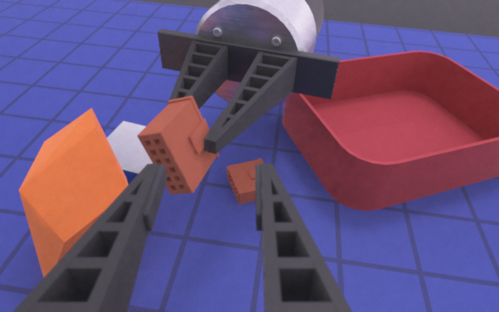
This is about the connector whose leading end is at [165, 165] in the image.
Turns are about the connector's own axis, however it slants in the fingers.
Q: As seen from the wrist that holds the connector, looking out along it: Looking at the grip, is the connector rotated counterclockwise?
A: No
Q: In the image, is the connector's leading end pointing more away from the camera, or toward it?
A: Toward
